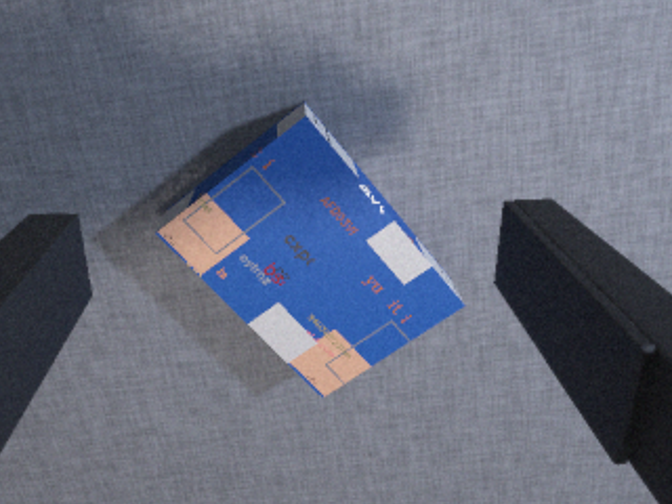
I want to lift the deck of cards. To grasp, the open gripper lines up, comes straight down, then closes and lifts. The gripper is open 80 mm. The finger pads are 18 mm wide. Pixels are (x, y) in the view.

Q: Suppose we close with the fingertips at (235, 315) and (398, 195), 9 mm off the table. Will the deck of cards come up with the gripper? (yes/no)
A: yes
